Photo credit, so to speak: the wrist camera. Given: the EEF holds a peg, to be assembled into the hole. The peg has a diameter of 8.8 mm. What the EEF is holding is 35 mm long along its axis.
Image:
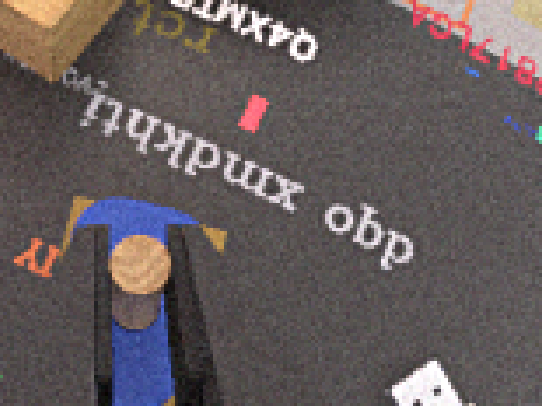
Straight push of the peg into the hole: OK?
Yes. It's lined up and straight, so slide it straight in.
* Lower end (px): (135, 305)
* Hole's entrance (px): (134, 303)
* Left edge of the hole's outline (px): (106, 303)
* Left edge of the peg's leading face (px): (111, 305)
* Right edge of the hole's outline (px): (161, 303)
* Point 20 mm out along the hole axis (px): (137, 282)
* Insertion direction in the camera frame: [0.01, 0.15, 0.99]
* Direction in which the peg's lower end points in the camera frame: [0.02, 0.15, 0.99]
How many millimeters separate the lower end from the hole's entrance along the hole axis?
Unclear when looking along the axis: probably 0 to 12 mm. A side view would settle it.
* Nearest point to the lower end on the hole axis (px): (134, 303)
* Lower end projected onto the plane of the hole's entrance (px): (135, 305)
